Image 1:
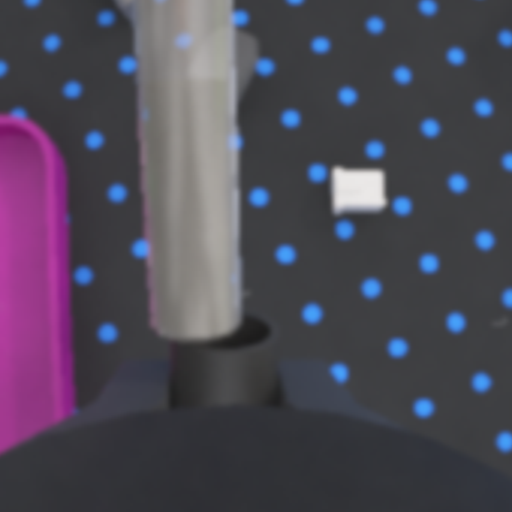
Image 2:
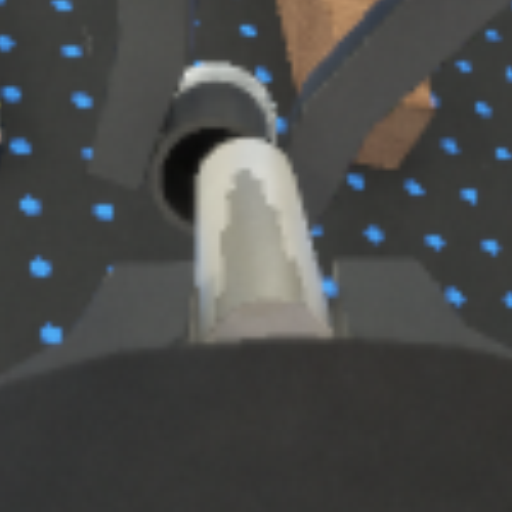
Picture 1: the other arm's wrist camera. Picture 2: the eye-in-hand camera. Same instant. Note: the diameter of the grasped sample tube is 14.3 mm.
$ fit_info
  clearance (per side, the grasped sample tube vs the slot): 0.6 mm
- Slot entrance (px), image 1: (224, 330)
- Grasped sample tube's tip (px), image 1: (196, 326)
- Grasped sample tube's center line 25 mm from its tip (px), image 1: (189, 176)
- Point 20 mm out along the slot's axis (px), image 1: (225, 213)
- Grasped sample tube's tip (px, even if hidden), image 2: (245, 183)
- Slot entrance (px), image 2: (212, 178)
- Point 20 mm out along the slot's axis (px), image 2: (211, 213)
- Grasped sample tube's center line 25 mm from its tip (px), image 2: (252, 233)
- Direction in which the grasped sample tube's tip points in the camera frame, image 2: [-0.04, -0.38, 0.93]
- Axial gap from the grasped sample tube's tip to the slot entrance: 1.2 mm
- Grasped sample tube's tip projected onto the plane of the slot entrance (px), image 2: (245, 181)
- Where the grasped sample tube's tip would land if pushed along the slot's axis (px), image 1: (196, 333)
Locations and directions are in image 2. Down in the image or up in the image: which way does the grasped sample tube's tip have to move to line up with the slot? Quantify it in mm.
0.5 mm up
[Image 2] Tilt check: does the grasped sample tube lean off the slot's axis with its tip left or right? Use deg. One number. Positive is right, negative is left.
-1
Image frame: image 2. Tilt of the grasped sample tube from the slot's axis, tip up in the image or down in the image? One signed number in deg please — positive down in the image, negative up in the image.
-1
